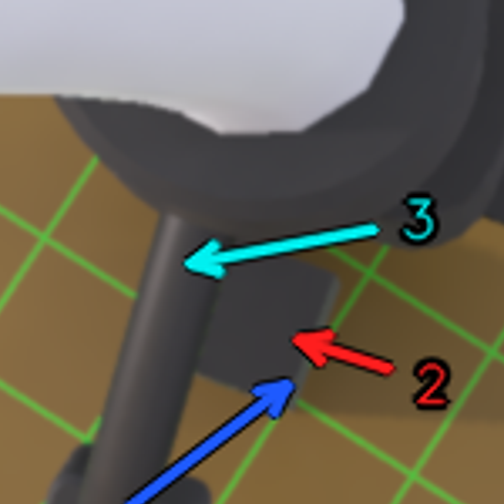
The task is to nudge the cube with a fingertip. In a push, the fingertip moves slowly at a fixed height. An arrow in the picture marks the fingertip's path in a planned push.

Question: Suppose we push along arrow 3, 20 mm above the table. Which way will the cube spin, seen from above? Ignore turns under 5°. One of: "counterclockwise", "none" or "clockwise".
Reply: counterclockwise

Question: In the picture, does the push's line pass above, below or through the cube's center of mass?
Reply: Above it

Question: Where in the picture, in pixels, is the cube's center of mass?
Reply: [248, 320]

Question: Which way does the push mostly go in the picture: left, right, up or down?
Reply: left
